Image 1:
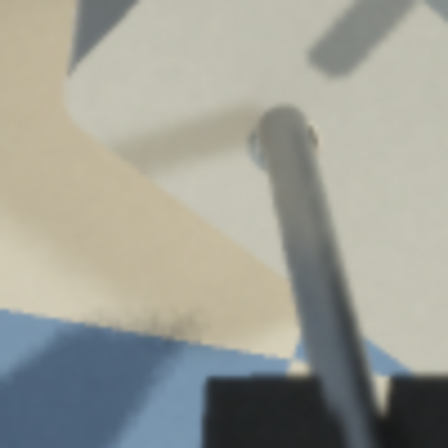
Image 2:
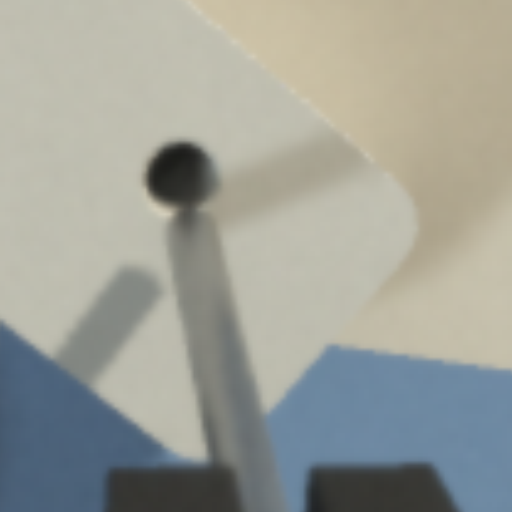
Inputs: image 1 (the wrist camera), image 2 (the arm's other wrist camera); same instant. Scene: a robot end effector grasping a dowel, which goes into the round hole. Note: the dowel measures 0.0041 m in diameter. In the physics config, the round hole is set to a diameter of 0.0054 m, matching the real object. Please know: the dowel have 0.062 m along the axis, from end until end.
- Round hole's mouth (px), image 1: [285, 145]
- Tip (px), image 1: [283, 127]
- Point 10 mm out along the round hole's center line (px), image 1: [286, 214]
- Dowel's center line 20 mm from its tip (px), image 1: [308, 237]
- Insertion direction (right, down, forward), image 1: [0.06, -0.68, 0.73]
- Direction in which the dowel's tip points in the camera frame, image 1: [-0.02, -0.55, 0.83]
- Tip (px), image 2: [191, 232]
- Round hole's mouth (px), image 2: [181, 179]
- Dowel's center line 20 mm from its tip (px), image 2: [218, 355]
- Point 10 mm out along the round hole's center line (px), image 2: [204, 212]
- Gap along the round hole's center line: 2.6 mm
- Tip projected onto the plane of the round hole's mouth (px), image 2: [185, 223]
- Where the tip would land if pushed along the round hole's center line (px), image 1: [282, 110]
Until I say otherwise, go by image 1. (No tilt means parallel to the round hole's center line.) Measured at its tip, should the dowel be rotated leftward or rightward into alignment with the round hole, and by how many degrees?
Rightward, 5°
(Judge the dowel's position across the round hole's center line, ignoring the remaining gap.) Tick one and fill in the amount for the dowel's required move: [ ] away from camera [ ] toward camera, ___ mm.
Away from camera, 3.4 mm
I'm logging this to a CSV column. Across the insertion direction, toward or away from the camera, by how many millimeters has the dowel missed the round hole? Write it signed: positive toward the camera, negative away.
3.4
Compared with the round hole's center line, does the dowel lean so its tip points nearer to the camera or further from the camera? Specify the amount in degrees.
9° further
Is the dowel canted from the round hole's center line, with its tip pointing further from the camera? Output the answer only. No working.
Yes
